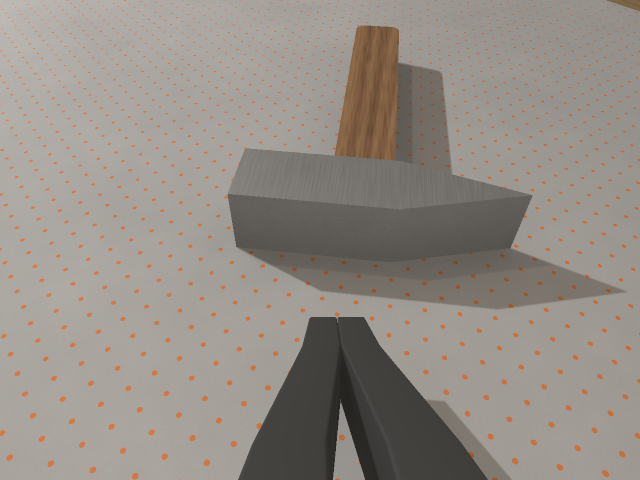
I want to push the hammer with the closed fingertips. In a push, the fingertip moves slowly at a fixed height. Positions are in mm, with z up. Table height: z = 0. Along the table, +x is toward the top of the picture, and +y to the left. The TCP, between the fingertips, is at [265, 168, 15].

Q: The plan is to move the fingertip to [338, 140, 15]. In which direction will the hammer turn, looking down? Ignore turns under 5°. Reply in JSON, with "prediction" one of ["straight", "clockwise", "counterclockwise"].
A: {"prediction": "counterclockwise"}

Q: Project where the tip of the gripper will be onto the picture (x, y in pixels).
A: [396, 201]

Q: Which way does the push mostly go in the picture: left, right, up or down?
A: up

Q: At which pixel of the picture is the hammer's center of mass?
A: [352, 197]

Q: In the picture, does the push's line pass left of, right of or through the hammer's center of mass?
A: Right of it
